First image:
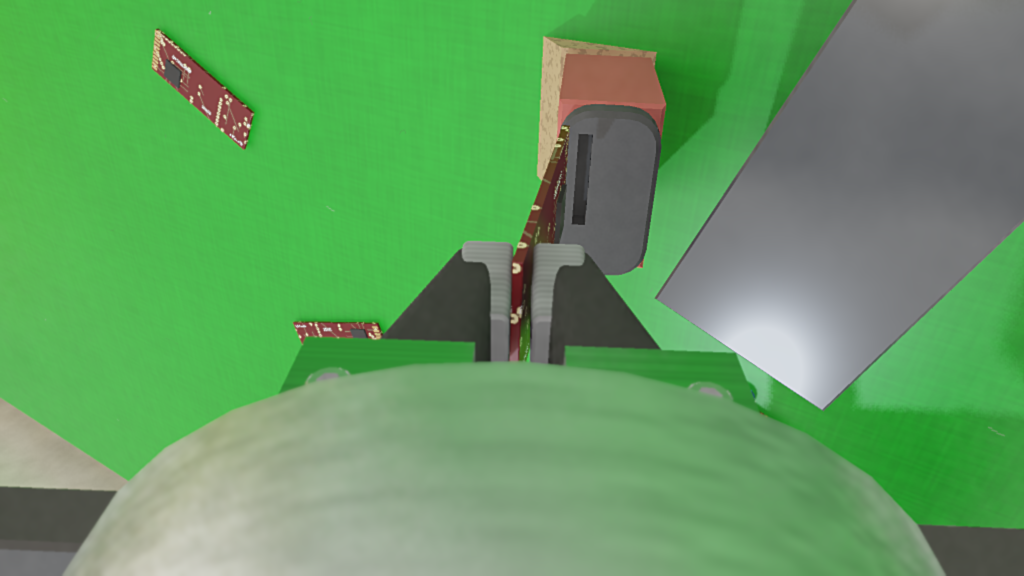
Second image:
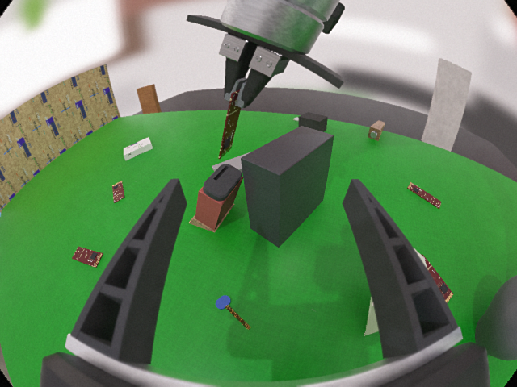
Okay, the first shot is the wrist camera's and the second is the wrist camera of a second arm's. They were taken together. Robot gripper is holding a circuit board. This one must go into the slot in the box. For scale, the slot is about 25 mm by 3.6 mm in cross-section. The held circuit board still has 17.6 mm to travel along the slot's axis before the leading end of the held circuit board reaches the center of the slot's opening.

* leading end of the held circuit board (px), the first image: (563, 174)
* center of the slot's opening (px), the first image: (581, 181)
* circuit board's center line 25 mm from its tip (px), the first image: (549, 218)
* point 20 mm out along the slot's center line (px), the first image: (580, 213)
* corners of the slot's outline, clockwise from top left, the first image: (578, 133), (593, 134), (584, 225), (571, 224)
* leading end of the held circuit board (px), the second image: (225, 153)
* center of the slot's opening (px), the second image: (221, 172)
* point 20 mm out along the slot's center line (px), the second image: (225, 158)
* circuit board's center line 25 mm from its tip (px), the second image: (229, 132)
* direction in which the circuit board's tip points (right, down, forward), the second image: [-0.27, 0.65, 0.71]
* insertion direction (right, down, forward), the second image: [-0.32, 0.61, 0.73]
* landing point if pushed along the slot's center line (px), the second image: (221, 166)
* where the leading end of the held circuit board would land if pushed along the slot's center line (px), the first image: (565, 148)
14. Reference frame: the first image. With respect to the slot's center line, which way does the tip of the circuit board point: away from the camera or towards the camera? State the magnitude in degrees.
1 deg away
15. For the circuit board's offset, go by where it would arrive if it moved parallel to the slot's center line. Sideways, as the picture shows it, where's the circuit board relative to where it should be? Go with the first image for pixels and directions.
Too far left
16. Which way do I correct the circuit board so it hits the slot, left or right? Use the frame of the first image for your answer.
right
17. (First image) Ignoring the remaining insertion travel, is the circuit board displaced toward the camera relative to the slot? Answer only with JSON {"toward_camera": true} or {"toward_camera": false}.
{"toward_camera": true}
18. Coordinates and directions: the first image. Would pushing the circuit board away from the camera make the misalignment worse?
No
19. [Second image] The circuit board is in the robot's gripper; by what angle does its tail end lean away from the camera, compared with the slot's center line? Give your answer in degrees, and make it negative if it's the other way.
3
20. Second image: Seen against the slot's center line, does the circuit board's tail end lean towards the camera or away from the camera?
away
